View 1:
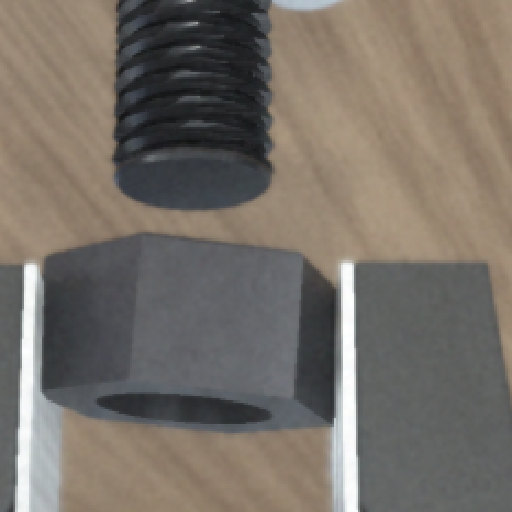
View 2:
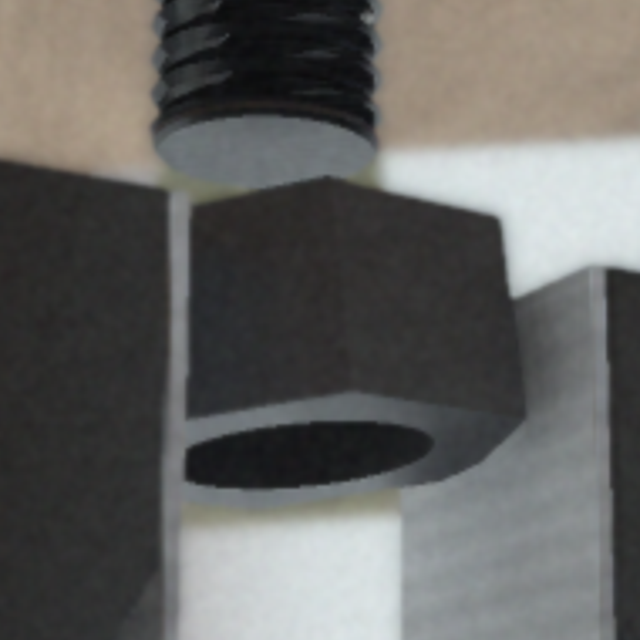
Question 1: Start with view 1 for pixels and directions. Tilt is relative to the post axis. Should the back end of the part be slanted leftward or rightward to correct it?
It should be slanted rightward.

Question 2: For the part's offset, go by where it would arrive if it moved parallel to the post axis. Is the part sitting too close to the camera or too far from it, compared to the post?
Too far

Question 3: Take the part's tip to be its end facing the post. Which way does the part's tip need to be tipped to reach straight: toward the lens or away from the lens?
Away from the lens, by 4°.

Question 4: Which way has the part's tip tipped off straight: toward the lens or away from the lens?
Toward the lens, by 4°.

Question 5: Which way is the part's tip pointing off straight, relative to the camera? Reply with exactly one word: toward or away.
toward
